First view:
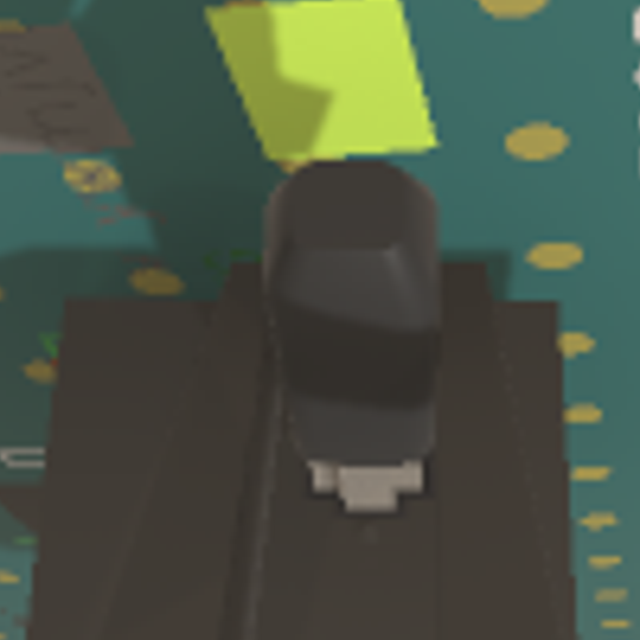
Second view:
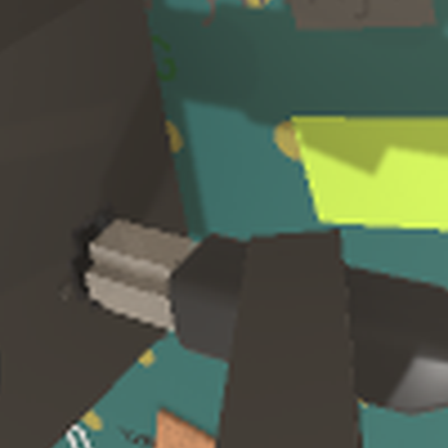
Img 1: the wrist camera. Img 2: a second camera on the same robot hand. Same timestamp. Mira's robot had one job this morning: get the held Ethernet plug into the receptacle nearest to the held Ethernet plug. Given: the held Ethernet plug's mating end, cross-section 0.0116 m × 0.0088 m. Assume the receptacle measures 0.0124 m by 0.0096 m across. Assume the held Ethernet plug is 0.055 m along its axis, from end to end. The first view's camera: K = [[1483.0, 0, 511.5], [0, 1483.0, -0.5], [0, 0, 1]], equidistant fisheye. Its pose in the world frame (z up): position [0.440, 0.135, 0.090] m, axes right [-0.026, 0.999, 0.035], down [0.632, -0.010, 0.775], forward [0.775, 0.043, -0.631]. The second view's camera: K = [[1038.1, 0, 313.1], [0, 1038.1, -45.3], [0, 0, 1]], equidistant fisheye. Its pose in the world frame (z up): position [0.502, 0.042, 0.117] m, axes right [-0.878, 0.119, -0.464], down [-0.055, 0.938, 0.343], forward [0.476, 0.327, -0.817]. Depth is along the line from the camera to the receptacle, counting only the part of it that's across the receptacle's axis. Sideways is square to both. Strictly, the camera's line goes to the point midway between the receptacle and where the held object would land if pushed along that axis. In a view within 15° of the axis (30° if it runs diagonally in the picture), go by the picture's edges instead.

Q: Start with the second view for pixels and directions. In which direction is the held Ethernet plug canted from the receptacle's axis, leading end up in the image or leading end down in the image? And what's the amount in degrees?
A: 0 deg
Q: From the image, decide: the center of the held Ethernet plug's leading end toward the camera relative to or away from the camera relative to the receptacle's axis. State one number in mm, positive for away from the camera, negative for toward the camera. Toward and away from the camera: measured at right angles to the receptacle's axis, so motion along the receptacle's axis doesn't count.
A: -0.8
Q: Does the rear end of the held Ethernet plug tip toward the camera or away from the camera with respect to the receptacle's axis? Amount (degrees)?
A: 0 deg
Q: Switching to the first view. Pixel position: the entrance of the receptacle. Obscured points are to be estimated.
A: (370, 461)
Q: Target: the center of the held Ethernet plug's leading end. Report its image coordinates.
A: (369, 462)
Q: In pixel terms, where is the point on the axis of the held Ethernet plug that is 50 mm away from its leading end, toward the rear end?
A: (350, 234)
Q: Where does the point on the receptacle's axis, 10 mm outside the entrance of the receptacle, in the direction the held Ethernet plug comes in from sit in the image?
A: (366, 426)
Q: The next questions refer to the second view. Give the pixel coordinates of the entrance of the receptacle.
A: (101, 256)
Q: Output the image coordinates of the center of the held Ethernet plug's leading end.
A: (110, 264)
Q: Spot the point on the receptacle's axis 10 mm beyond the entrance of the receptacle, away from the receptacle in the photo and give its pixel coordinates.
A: (157, 272)
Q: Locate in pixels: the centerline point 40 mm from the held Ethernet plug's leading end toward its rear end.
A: (364, 335)
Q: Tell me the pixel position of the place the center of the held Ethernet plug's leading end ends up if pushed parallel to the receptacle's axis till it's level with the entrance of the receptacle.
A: (97, 260)
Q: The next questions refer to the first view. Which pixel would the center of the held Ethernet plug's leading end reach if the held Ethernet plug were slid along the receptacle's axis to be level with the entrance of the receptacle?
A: (370, 470)
